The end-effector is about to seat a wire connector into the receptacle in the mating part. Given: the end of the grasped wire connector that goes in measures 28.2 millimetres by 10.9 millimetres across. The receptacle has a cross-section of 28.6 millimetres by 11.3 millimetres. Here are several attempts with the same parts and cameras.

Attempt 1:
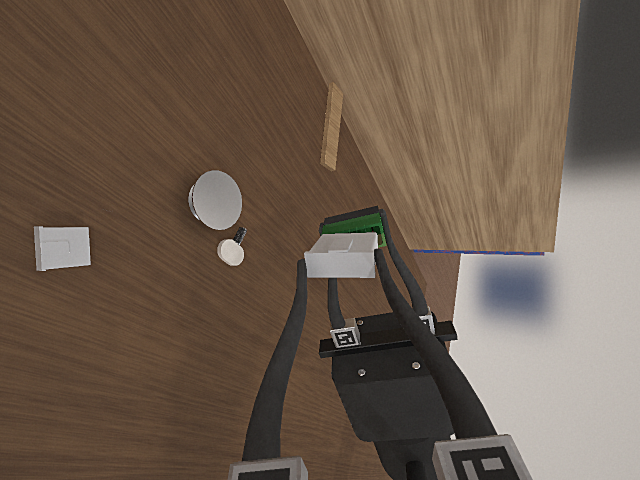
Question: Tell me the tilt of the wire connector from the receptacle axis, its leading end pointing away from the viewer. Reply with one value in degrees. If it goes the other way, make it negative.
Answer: 9.5
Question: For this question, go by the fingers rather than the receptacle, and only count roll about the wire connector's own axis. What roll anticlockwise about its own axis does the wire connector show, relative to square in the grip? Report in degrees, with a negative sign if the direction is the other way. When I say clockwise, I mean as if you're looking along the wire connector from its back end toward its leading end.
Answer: -2.3
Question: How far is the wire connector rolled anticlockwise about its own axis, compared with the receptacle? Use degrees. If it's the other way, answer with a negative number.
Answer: -8.5
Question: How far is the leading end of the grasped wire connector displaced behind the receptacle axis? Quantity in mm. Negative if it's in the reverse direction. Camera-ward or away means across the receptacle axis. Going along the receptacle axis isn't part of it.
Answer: -1.1
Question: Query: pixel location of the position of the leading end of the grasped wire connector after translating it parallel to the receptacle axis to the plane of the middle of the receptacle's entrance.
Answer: (349, 238)

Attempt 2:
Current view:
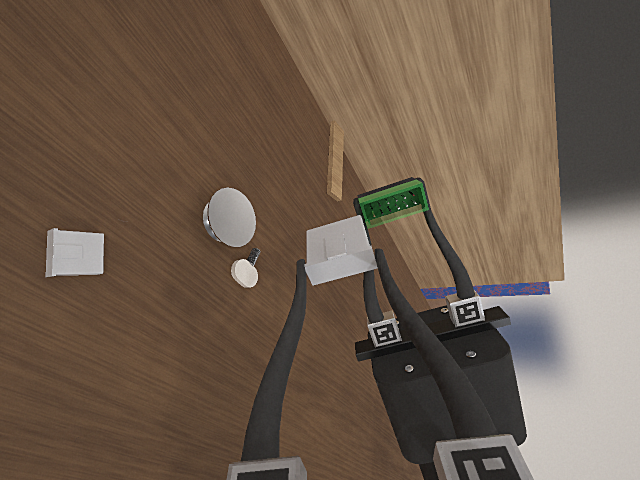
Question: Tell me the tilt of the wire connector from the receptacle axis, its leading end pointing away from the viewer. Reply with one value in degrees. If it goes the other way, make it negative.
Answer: -17.9
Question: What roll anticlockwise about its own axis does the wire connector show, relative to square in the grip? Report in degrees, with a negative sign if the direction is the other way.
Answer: 9.8
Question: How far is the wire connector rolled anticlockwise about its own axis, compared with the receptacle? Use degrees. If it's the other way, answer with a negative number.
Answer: -1.4
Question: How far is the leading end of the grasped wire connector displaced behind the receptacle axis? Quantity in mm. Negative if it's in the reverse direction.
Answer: 2.2
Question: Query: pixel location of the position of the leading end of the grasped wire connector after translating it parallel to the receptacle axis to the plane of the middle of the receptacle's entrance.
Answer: (336, 229)

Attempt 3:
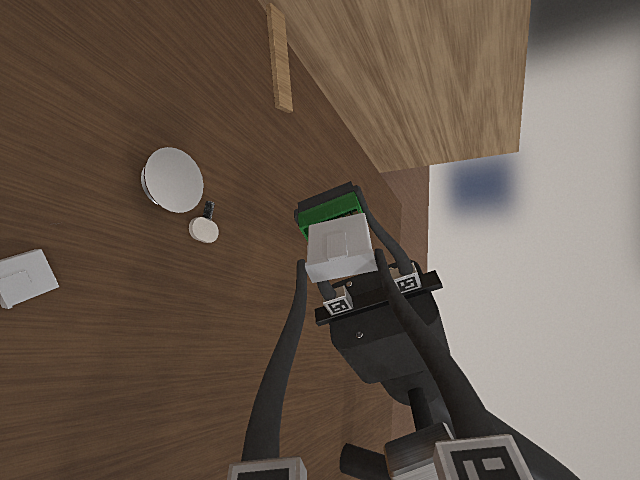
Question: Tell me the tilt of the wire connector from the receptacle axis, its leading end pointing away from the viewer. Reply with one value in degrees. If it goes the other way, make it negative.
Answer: 1.1
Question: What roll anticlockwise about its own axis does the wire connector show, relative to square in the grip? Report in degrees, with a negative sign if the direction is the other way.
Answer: 8.7
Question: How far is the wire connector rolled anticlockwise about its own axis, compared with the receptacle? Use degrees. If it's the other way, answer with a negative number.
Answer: -6.1
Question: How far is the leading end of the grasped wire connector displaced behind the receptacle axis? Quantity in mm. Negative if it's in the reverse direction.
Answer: -0.4
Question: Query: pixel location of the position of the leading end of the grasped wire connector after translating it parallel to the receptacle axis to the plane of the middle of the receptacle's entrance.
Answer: (338, 225)

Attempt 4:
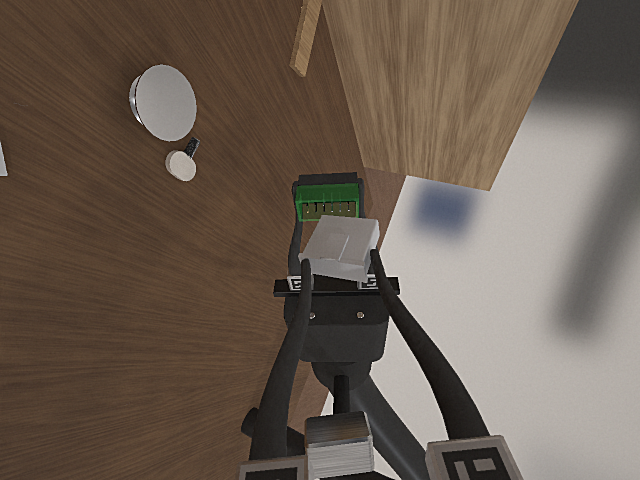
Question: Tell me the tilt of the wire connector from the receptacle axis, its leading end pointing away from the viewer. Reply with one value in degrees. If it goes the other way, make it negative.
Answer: -2.1
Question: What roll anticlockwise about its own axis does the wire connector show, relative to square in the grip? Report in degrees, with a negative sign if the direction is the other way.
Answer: 5.0
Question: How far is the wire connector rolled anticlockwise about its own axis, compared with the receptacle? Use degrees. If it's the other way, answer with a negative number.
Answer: 8.0
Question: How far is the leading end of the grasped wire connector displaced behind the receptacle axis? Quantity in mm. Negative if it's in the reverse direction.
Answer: 1.3
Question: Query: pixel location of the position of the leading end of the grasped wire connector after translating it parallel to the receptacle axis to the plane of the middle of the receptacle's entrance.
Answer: (349, 211)

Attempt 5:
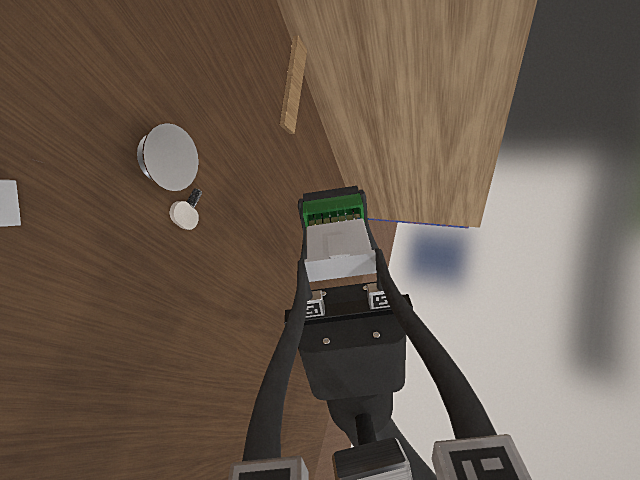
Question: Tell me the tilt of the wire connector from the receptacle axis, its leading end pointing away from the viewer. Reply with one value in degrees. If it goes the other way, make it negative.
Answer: 0.0
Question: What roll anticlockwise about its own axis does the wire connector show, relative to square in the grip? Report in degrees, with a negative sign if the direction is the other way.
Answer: 0.0
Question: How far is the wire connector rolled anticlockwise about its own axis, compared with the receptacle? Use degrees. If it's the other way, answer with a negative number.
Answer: 0.0
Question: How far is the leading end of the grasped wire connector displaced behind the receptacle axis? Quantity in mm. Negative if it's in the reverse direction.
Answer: 0.0
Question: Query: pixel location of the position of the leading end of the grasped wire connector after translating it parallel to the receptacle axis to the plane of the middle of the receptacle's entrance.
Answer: (334, 220)

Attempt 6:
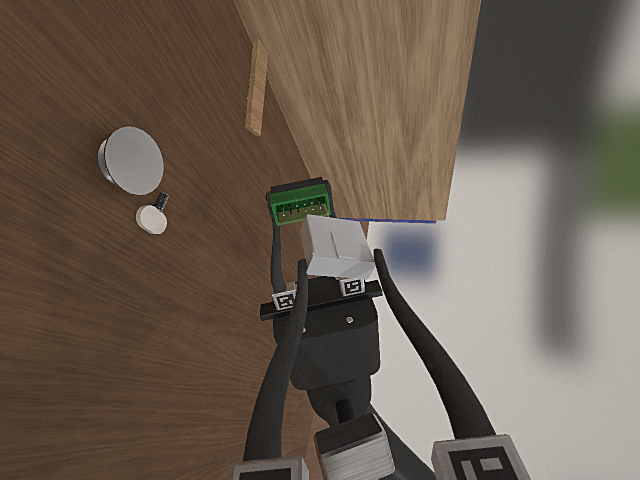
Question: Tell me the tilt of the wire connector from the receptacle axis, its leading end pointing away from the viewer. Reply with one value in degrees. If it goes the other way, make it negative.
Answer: -8.9
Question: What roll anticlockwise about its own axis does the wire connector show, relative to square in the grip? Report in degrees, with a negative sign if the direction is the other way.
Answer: -25.6
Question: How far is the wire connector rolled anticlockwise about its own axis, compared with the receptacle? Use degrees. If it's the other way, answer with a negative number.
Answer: -24.7
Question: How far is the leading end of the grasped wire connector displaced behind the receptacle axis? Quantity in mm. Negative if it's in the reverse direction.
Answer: 0.0
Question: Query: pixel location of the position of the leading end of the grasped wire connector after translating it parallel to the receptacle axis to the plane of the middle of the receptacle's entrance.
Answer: (323, 204)

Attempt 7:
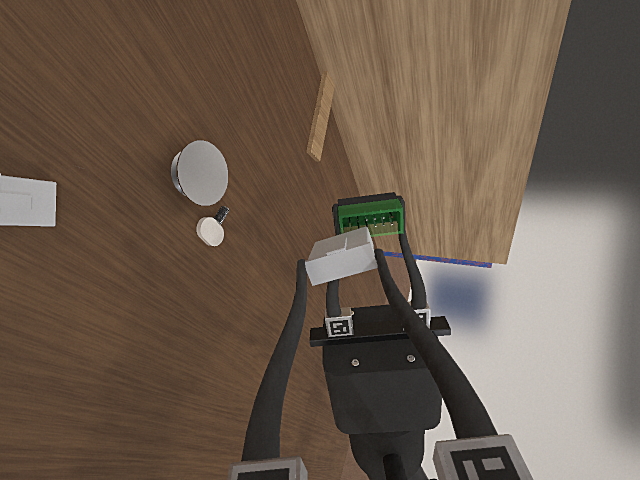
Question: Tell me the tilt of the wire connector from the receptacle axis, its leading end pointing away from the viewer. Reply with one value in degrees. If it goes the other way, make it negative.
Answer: 11.7
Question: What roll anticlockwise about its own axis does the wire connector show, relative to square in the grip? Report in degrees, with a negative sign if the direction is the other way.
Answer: 11.4
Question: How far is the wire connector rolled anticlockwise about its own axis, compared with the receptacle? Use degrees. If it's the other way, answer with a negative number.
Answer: 12.5
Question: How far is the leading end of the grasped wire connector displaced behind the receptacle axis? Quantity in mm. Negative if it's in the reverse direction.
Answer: 7.0
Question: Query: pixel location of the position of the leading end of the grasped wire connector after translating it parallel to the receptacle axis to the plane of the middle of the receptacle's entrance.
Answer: (343, 241)

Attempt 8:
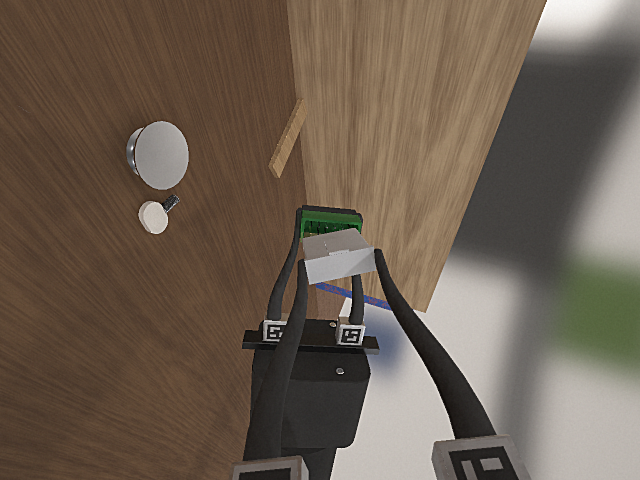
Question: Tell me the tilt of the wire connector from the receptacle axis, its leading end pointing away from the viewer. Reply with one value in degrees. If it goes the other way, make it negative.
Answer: 2.7
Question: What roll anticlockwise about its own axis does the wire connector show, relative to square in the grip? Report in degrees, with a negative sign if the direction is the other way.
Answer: 0.6
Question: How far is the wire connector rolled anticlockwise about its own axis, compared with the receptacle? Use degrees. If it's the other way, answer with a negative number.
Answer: 15.8
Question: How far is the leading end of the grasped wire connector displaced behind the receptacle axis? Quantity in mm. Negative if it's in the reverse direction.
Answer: 1.6
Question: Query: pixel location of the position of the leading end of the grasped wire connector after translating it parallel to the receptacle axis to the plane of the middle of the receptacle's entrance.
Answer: (328, 236)
